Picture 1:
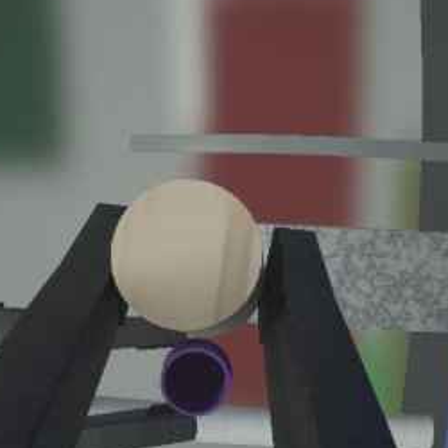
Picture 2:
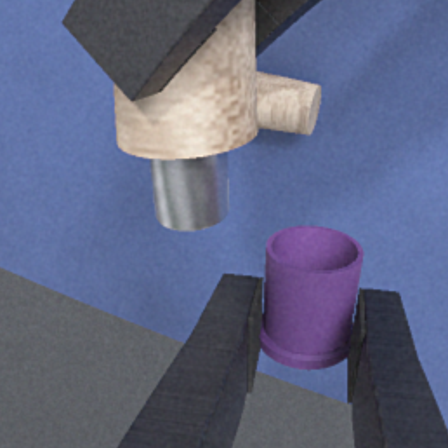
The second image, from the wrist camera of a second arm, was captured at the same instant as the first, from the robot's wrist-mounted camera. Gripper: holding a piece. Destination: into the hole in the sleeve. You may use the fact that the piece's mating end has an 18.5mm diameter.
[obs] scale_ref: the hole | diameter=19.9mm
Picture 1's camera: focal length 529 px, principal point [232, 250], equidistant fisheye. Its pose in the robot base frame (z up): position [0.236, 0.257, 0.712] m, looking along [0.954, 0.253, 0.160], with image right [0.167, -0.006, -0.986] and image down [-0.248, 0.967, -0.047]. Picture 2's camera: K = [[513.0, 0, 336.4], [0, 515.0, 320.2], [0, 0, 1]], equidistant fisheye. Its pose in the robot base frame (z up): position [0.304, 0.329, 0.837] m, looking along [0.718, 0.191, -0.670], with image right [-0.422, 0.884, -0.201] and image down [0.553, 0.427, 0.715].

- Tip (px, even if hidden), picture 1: [211, 283]
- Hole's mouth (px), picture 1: [195, 382]
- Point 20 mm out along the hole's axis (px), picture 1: [193, 392]
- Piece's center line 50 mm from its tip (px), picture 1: [197, 266]
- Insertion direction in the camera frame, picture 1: [-0.04, 0.10, 0.99]
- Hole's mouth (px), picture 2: [315, 247]
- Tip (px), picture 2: [192, 212]
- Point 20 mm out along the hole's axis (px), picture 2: [324, 165]
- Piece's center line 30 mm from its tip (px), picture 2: [185, 94]
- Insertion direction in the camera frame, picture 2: [-0.12, 0.80, 0.59]
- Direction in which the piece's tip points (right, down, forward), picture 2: [-0.08, 0.76, 0.65]
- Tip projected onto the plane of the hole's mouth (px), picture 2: [192, 219]
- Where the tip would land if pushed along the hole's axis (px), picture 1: [211, 283]
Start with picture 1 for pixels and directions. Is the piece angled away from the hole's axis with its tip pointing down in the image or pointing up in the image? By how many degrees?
Down, 2 deg
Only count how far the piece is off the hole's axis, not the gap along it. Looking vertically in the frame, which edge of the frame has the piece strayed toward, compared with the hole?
The top edge
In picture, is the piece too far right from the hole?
Yes
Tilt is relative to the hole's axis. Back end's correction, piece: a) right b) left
a
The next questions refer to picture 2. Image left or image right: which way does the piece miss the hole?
Image left
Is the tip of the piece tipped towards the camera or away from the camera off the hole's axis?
Away
